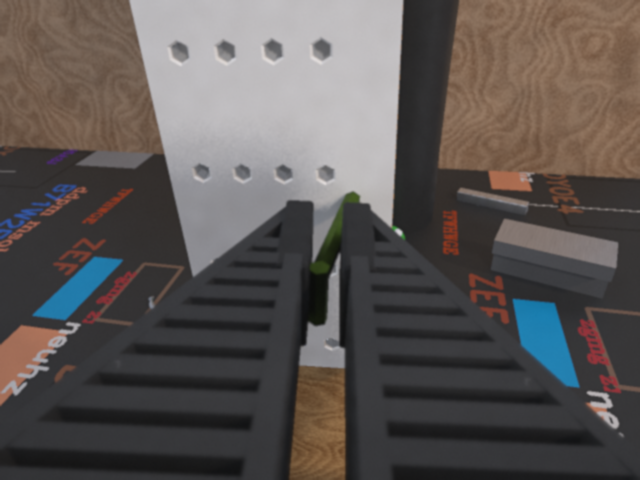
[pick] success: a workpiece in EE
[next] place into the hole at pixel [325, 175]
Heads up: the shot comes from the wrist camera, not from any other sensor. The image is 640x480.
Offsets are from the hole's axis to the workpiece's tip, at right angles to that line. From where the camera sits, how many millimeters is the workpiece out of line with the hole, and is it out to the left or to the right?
8 mm, to the right

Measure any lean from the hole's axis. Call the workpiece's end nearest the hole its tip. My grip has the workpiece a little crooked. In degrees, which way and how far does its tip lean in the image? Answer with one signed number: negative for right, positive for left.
-8°

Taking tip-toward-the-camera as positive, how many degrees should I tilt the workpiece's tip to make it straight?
-2 degrees

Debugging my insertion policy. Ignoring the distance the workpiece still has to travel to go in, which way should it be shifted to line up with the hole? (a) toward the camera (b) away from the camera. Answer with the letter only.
a

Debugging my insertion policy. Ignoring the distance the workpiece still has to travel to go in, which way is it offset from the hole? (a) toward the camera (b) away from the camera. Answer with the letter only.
b

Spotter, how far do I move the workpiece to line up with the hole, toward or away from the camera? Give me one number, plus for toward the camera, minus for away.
+5 mm
